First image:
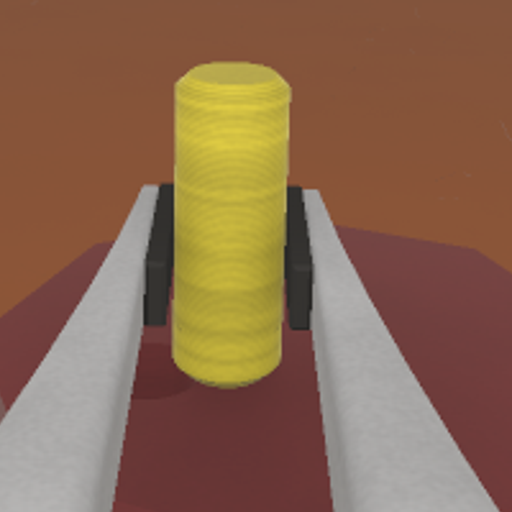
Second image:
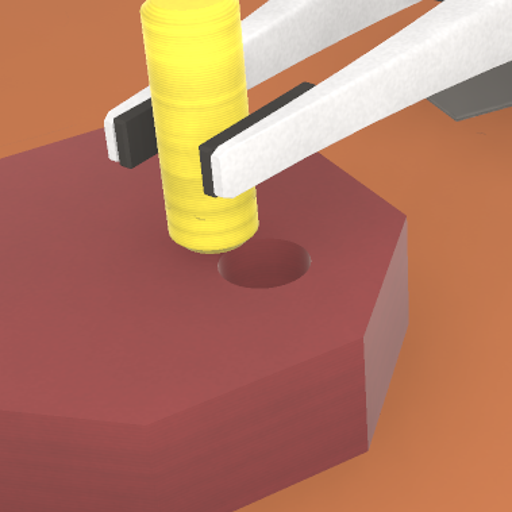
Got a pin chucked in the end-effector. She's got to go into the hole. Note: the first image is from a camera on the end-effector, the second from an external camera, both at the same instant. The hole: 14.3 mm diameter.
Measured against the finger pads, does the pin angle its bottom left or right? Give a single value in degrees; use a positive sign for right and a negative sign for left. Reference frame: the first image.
0.3
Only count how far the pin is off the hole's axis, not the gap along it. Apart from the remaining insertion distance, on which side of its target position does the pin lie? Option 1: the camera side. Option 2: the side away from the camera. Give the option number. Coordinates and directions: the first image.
1
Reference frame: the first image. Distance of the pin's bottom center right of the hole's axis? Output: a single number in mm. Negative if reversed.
10.3
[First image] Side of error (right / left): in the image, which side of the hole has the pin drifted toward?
Right
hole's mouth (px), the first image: [147, 369]
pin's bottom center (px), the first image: [226, 365]
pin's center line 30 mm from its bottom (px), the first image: [231, 146]
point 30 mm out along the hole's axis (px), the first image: [148, 152]
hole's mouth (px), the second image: [264, 262]
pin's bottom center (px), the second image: [214, 235]
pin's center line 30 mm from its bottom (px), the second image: [195, 57]
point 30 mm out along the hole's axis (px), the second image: [248, 82]
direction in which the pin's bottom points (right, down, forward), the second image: [0.03, 0.81, 0.58]
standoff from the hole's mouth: 1.2 mm
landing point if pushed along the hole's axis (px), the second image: [215, 242]
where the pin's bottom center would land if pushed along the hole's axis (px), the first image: [226, 374]
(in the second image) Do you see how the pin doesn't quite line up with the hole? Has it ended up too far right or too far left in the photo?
It's ended up too far left.
